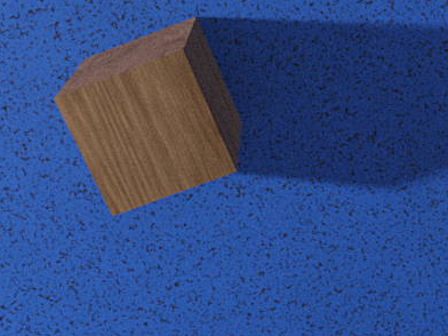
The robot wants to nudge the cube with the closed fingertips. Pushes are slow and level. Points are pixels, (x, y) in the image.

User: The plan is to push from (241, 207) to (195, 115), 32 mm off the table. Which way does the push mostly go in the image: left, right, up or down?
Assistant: up

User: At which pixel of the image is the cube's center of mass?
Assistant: (156, 111)

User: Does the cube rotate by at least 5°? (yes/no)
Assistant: yes
